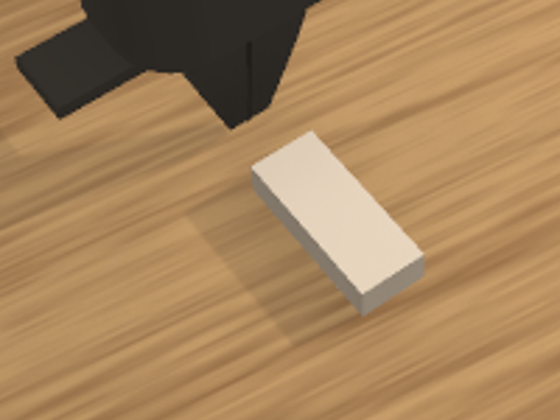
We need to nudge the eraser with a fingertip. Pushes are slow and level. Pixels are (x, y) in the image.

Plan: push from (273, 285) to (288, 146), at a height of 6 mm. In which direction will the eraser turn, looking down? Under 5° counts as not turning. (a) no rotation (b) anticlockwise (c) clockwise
c

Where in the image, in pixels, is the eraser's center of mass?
(336, 221)

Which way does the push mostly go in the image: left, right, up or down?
up
